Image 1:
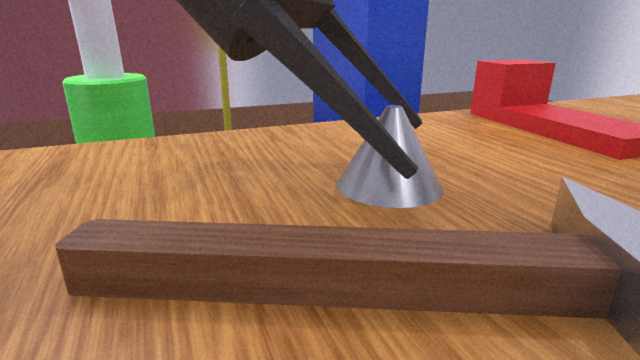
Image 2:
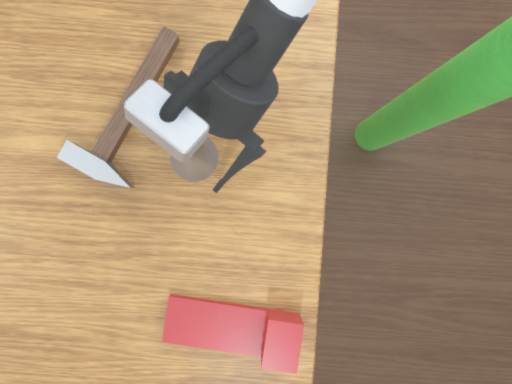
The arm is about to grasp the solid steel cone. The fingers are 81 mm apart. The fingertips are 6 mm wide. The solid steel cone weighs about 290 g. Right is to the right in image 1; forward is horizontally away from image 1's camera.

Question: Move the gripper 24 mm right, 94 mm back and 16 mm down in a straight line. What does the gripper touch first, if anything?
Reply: The hammer
